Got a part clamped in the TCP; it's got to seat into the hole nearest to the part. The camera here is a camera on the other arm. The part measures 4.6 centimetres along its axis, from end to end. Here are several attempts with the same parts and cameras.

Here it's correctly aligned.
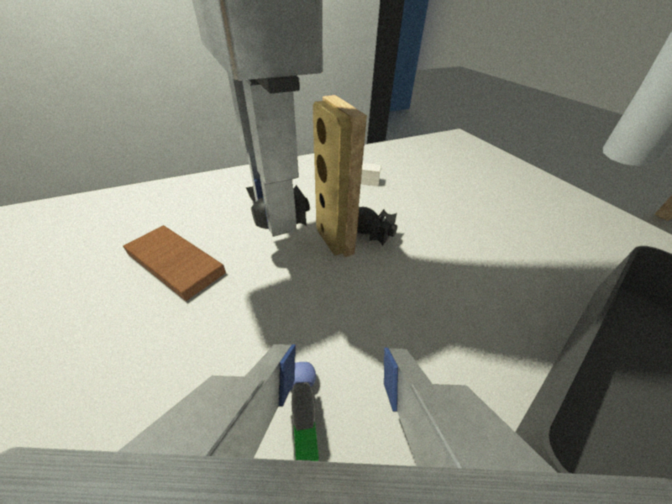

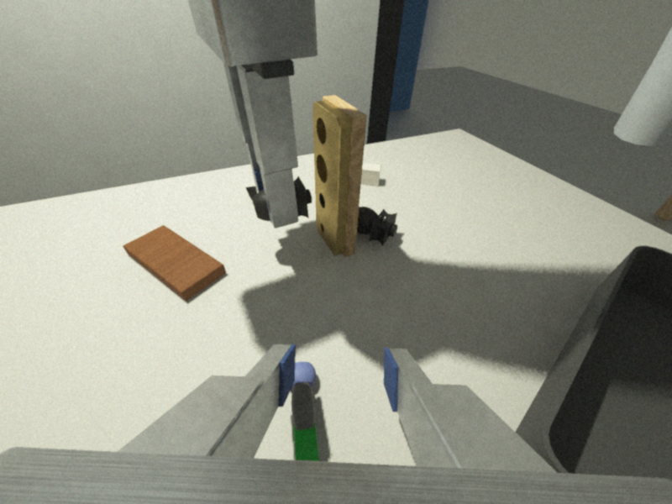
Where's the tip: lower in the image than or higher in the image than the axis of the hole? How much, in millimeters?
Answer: 6.1 mm higher
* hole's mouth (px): [322, 200]
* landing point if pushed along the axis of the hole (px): [321, 193]

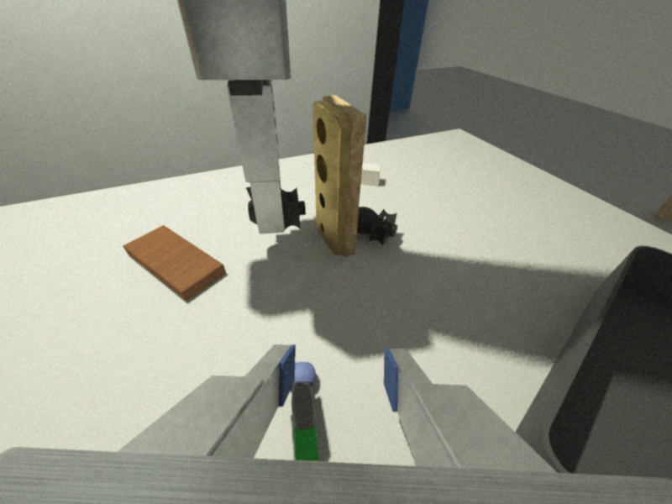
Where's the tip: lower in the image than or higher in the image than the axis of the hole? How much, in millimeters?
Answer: 2.6 mm lower
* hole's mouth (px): [322, 200]
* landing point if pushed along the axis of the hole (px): [322, 203]

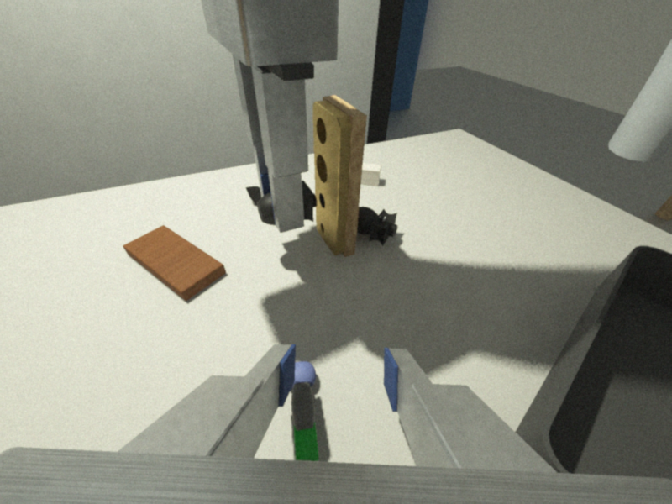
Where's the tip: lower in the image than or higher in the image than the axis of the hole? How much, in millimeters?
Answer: 2.2 mm higher
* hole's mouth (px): [322, 200]
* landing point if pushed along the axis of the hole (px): [323, 197]

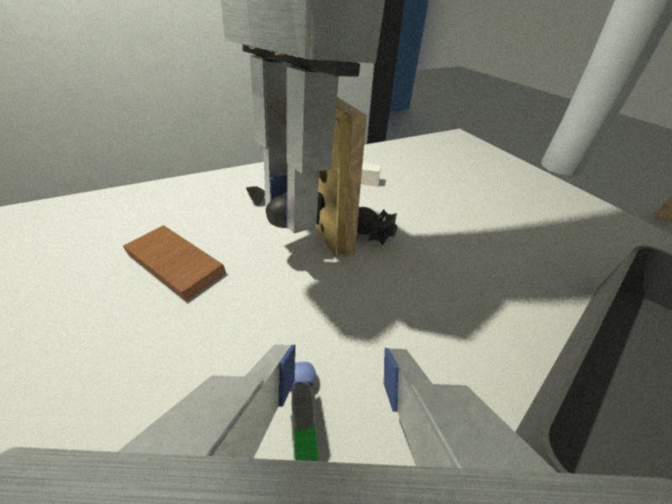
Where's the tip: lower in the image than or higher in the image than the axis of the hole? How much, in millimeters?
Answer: 2.0 mm lower
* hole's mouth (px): [322, 200]
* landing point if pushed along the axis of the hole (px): [322, 202]

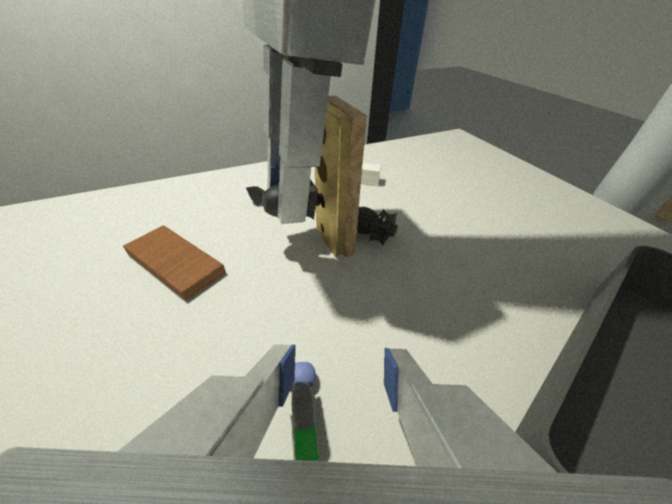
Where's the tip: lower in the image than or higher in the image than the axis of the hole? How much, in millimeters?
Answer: 2.1 mm higher
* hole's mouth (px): [322, 200]
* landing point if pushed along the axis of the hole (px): [321, 198]

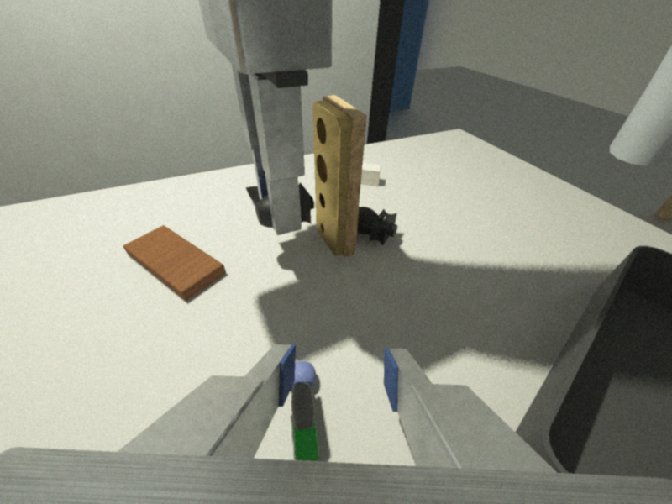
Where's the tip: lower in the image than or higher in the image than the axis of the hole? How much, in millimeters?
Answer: 0.9 mm higher
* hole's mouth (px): [322, 200]
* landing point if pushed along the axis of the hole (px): [323, 199]
